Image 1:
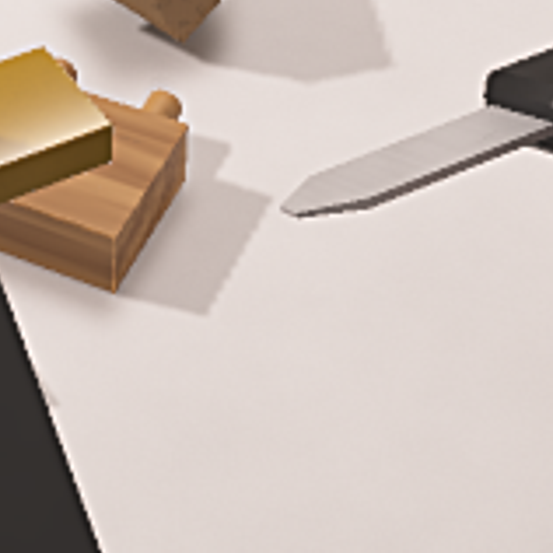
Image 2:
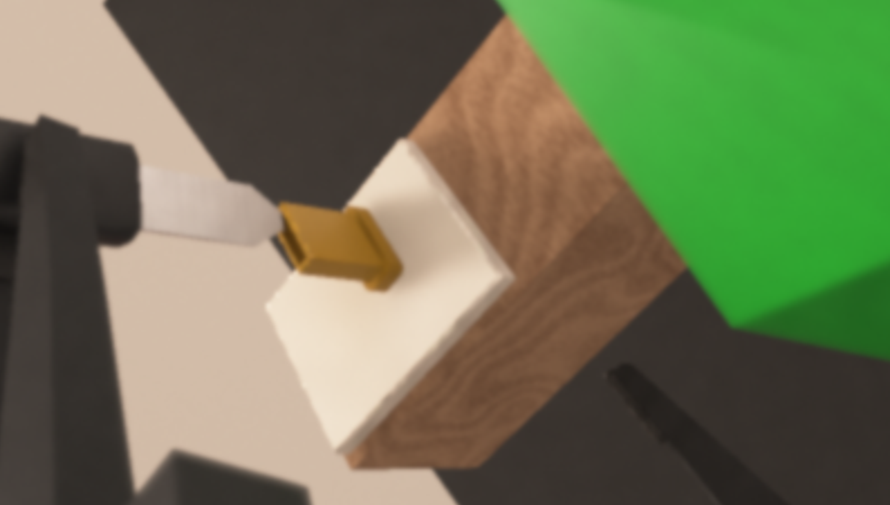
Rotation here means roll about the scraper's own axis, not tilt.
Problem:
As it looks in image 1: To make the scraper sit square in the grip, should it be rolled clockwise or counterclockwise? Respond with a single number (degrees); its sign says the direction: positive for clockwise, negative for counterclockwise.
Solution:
26

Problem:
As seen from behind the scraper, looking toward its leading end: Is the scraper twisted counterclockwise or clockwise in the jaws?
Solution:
Clockwise

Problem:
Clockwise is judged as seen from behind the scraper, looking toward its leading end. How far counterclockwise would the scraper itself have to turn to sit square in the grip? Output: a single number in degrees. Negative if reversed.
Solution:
26

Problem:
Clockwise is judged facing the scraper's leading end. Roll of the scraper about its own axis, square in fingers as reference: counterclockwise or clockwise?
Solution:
Counterclockwise
